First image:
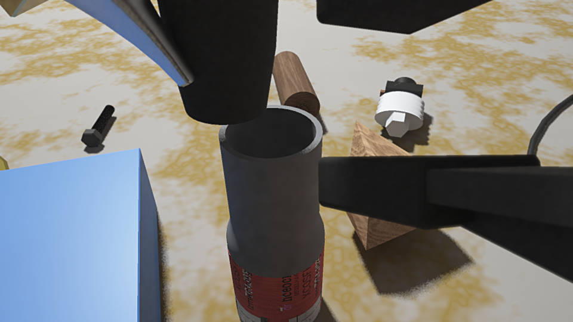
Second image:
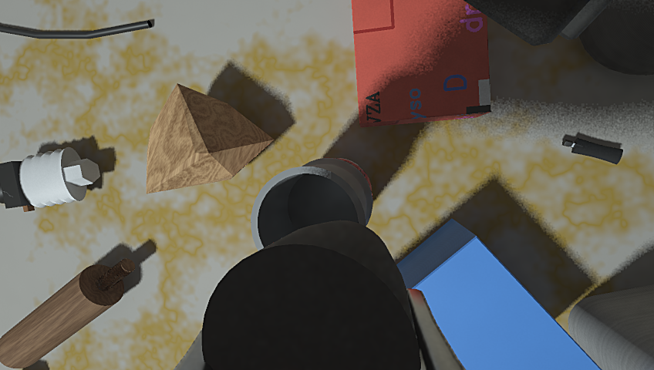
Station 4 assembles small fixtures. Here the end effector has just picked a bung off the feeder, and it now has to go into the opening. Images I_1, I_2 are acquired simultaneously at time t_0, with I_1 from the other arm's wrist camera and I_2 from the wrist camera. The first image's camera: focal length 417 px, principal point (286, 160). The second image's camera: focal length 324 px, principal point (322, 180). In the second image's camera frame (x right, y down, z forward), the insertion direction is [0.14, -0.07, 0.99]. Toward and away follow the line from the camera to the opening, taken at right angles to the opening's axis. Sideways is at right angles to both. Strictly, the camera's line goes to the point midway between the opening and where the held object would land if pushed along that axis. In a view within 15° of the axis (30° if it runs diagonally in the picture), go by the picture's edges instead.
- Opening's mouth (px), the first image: (270, 130)
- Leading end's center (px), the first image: (226, 105)
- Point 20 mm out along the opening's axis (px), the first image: (268, 77)
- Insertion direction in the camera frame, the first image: [0.02, 0.79, 0.61]
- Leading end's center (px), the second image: (343, 268)
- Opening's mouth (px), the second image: (306, 224)
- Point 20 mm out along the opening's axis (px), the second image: (291, 241)
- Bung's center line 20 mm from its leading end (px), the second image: (327, 302)
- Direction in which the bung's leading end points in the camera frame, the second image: [0.22, -0.07, 0.97]
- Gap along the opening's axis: 0.0143 m
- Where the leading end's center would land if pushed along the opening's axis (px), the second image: (347, 252)
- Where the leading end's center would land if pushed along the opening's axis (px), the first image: (231, 143)
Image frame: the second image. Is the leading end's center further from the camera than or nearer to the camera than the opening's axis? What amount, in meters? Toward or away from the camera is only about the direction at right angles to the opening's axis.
Further, 0.0016 m
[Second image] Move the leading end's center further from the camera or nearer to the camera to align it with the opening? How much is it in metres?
Nearer, 0.0016 m
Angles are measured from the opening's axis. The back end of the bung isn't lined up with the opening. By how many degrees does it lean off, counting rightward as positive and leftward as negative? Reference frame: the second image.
-4°
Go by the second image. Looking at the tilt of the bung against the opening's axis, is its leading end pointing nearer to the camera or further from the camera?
Nearer
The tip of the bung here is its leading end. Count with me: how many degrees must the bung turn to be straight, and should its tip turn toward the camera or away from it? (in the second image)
2 degrees, away from the camera.
